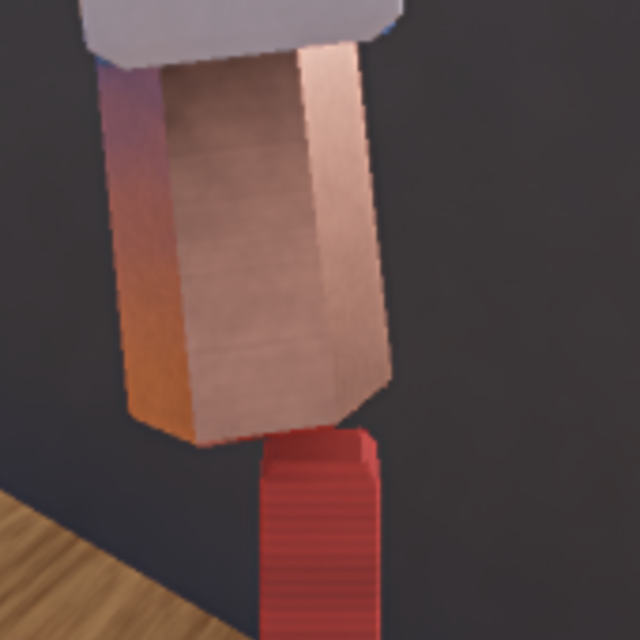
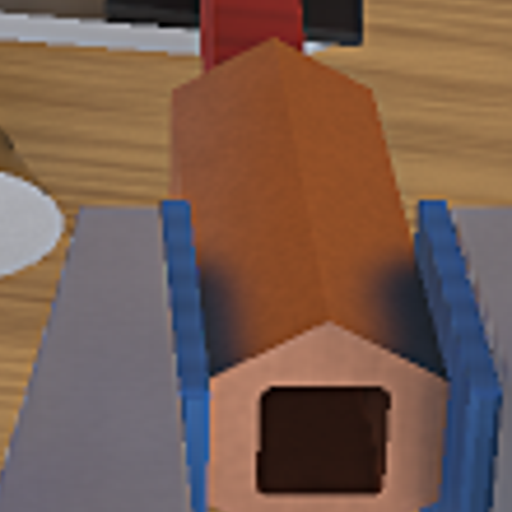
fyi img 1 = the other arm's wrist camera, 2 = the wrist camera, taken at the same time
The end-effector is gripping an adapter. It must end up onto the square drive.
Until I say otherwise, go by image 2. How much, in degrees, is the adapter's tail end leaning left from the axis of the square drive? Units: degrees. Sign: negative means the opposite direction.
-3
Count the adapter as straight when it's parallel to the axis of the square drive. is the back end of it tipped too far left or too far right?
right
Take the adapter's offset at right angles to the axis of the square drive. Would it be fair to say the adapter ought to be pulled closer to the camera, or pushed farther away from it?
pushed
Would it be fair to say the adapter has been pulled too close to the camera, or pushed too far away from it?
pulled
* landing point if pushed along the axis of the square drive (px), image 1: x=262, y=443
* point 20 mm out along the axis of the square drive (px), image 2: x=270, y=351
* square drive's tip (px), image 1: x=319, y=444
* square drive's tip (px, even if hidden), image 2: x=258, y=160
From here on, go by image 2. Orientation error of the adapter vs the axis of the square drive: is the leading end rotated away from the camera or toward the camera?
away
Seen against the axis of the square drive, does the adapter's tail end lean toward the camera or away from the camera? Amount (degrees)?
6 degrees toward
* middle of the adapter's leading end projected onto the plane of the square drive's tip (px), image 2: x=267, y=119
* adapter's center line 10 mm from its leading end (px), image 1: x=243, y=217
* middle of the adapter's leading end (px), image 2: x=269, y=139
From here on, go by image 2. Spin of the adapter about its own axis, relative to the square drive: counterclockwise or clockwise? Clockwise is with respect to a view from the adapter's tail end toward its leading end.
counterclockwise
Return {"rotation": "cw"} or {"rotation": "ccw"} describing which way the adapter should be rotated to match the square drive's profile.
{"rotation": "cw"}
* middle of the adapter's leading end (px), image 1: x=262, y=401
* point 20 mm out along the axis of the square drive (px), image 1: x=319, y=78
